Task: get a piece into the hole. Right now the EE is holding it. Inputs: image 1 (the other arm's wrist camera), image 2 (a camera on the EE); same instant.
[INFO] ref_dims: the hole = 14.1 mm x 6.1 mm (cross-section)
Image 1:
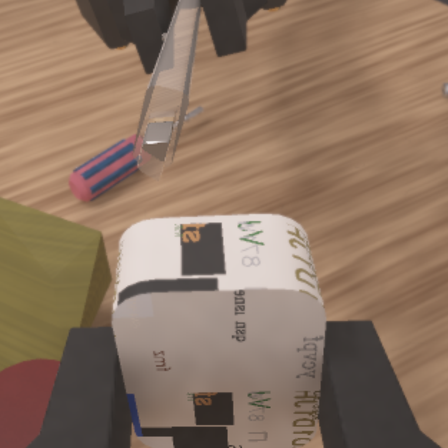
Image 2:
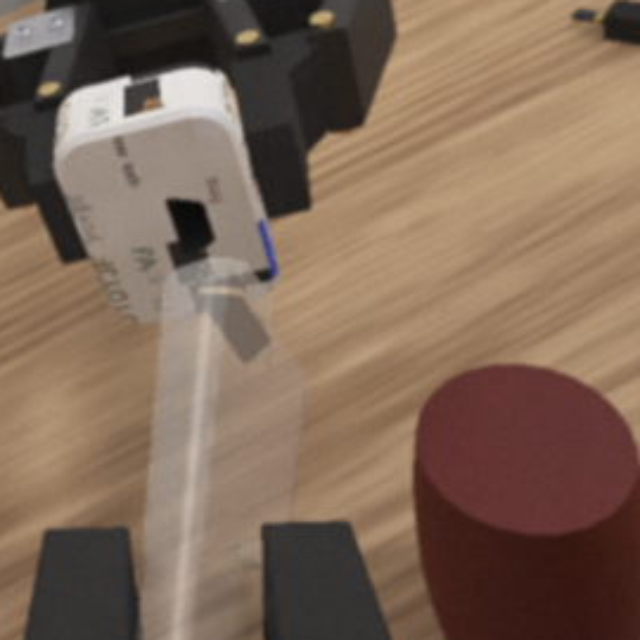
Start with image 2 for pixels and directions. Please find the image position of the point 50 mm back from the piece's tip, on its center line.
(210, 595)

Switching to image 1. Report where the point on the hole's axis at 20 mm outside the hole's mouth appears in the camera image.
(192, 222)

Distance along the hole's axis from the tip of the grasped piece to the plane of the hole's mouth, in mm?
29 mm

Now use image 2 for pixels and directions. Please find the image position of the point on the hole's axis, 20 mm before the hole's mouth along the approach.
(200, 304)

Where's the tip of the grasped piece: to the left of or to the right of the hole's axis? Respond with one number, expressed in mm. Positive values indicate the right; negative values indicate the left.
7

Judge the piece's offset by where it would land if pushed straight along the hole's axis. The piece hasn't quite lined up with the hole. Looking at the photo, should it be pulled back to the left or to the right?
It should be pulled back to the left.

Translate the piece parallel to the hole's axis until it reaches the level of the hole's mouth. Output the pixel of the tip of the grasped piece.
(223, 169)

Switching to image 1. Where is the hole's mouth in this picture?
(195, 301)

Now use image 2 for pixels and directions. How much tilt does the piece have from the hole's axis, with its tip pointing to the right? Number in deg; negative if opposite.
9.6

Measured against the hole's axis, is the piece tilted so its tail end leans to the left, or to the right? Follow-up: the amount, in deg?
Left, 9.6 degrees

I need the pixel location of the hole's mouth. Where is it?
(192, 225)

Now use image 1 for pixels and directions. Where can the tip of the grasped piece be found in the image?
(151, 159)

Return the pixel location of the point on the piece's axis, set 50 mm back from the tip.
(182, 33)

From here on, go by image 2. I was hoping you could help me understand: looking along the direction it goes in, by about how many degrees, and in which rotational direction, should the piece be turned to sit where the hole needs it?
15.7° clockwise

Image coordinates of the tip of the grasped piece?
(242, 287)

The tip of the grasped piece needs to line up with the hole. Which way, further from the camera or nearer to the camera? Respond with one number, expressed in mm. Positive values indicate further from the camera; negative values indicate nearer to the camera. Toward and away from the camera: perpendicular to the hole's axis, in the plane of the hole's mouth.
12

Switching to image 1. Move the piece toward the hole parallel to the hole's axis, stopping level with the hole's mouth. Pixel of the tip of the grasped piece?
(146, 266)

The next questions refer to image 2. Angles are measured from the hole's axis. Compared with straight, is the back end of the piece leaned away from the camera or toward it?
Toward the camera

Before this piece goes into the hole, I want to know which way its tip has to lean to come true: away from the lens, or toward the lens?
Toward the lens

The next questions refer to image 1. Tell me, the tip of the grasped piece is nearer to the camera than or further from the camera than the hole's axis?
Nearer

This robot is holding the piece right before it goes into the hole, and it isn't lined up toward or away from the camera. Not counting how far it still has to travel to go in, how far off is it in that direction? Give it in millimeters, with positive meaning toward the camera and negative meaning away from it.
+10 mm
